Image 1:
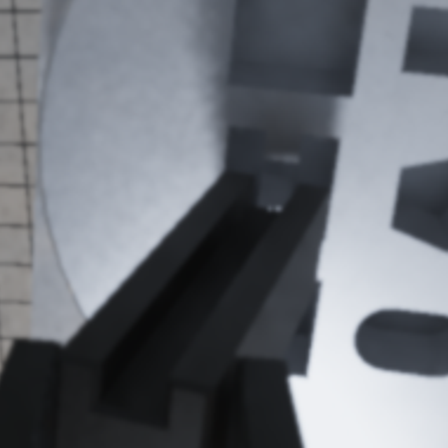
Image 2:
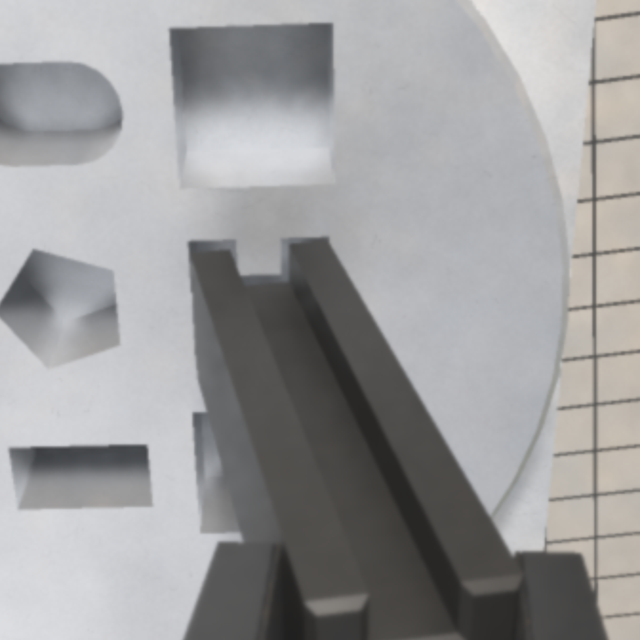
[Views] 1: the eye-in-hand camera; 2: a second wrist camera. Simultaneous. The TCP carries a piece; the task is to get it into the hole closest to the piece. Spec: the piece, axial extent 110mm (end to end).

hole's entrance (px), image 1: (277, 184)
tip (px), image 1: (271, 228)
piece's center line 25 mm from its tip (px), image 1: (248, 263)
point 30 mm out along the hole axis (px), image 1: (272, 228)
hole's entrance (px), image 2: (260, 304)
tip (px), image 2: (260, 308)
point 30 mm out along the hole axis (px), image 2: (259, 366)
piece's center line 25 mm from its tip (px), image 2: (284, 366)
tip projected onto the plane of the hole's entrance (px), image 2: (260, 278)
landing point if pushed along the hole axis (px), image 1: (273, 205)

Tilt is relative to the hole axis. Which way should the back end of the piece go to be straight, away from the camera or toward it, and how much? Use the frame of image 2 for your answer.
Toward the camera, 2 degrees.

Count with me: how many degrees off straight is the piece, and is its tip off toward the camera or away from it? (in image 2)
2 degrees, toward the camera.

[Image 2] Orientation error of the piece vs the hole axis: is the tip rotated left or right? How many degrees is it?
10 degrees left

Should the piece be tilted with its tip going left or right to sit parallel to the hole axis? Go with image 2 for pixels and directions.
right

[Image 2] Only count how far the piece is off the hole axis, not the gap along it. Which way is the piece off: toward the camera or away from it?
Toward the camera, 5.7 mm.

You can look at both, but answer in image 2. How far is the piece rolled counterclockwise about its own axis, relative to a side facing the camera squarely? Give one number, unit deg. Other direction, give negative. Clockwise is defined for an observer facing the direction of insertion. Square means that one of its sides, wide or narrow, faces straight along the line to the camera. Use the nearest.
-19
